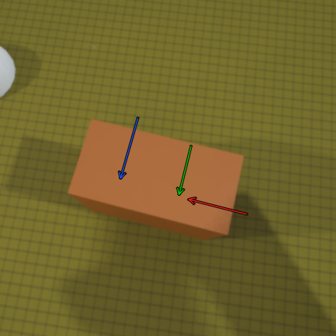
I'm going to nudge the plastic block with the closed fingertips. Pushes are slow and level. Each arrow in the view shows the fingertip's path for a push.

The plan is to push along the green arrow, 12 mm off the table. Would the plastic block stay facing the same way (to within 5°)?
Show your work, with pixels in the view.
The push goes from (191, 145) to (179, 194).
In the view, it goes mostly down.
The center of mass is at (155, 187). Projected to the push's height, it's at (154, 194).
The push's line passes right of the center of mass.
Pushing down, right of the center of mass, turns it clockwise.
Answer: No
